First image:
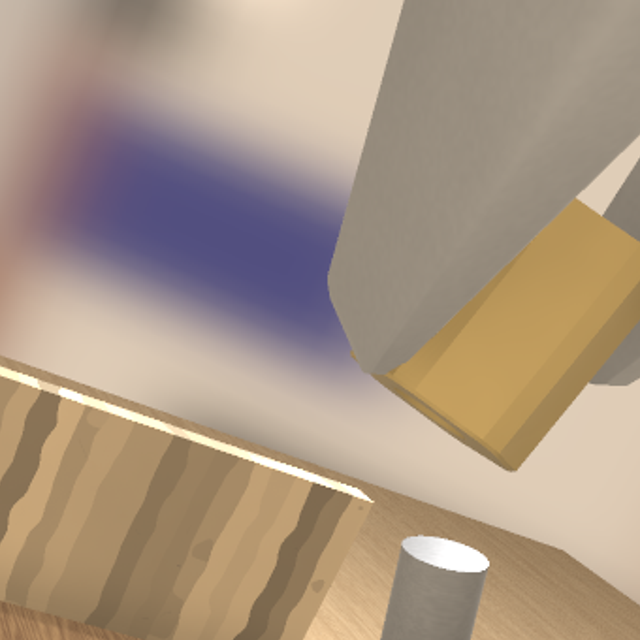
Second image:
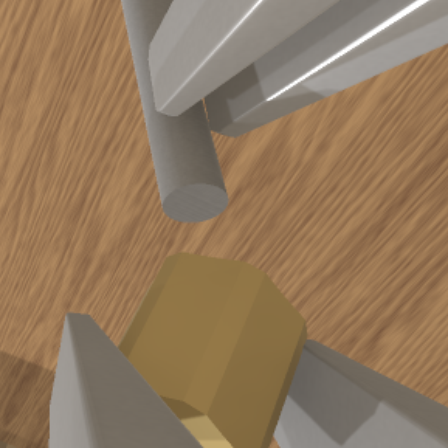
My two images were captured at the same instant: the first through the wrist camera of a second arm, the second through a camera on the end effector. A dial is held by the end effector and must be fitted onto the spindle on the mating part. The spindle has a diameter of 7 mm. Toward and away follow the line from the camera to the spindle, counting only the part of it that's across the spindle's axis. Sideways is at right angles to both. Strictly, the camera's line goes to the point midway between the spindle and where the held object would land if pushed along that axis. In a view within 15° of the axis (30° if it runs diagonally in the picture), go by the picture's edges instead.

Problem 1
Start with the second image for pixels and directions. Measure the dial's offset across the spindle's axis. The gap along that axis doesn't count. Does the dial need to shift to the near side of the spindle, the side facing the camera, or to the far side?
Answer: near
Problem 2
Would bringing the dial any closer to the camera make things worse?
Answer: No
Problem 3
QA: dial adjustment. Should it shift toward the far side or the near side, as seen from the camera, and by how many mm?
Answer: Near side, 4 mm
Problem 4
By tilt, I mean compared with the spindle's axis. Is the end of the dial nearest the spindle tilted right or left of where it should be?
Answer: right
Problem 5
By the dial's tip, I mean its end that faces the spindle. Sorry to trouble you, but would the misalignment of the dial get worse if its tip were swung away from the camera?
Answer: Yes
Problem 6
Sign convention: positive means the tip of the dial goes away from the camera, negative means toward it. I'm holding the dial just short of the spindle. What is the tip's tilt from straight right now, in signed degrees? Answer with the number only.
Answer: 17
